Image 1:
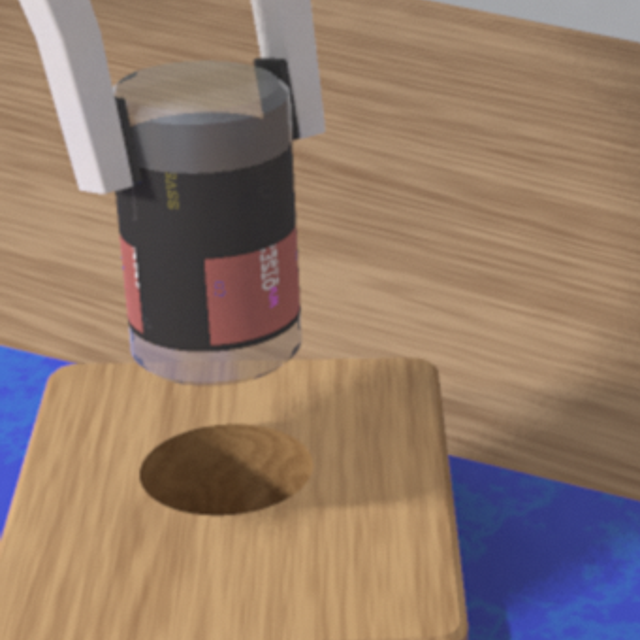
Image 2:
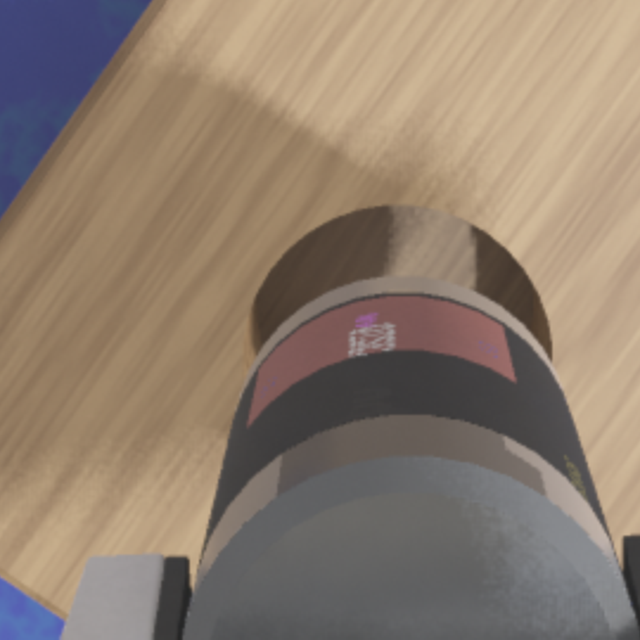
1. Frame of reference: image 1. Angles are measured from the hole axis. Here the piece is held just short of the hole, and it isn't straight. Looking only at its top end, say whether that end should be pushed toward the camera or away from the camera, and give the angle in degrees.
Toward the camera, 2°
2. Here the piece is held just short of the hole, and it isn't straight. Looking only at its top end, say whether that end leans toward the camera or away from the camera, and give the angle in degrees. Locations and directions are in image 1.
Away from the camera, 2°
